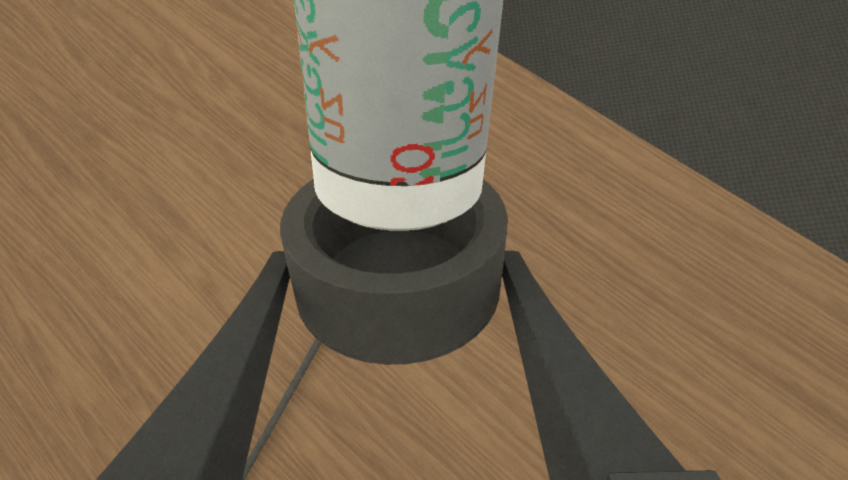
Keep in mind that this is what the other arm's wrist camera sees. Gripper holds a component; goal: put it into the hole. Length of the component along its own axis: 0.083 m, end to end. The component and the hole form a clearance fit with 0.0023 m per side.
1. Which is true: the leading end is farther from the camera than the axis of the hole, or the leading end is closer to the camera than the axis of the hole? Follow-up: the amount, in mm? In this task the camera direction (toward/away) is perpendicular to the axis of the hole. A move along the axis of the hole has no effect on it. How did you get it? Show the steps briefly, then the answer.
Leading end at [398, 186], hole at [394, 212]
Gap along the axis ≈ 13.7 mm
Pushed straight in, it lands at [400, 230]
Its miss has a component of 18.5 px closer to the camera
Scale that way ≈ 2.27 px/mm
Offset = 18.5 / 2.27 = 8.1 mm
So: closer, 8.1 mm
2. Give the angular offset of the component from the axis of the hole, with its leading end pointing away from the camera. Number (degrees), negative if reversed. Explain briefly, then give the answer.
Leading end at [398, 186]
30 mm back along its center line: [399, 64]
If it were straight, that would be at [393, 66]
The difference has a component of 2.0 px farther from the camera
At about 1.82 px/mm, that's 2.0 / 1.82 = 1.1 mm
Its tail end leans asin(1.1 / 30) = 2° that way, so its leading end points closer to the camera
So: -2
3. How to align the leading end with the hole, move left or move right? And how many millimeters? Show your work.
Leading end at [398, 186], hole at [394, 212]
Gap along the axis ≈ 13.7 mm
Pushed straight in, it lands at [400, 230]
Its miss has a component of 5.4 px right
Scale that way ≈ 3.75 px/mm
Offset = 5.4 / 3.75 = 1.4 mm
So: left, 1.4 mm
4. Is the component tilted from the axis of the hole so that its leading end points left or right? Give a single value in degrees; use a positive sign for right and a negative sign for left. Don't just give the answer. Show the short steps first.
Leading end at [398, 186]
30 mm back along its center line: [399, 64]
If it were straight, that would be at [393, 66]
The difference has a component of 5.9 px right
At about 4.76 px/mm, that's 5.9 / 4.76 = 1.2 mm
Its tail end leans asin(1.2 / 30) = 2° that way, so its leading end points left
So: -2
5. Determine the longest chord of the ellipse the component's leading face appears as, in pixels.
149 px
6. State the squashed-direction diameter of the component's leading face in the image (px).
78 px
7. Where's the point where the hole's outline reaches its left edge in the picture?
[311, 216]
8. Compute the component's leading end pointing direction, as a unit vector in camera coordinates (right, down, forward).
[-0.03, 0.80, 0.60]
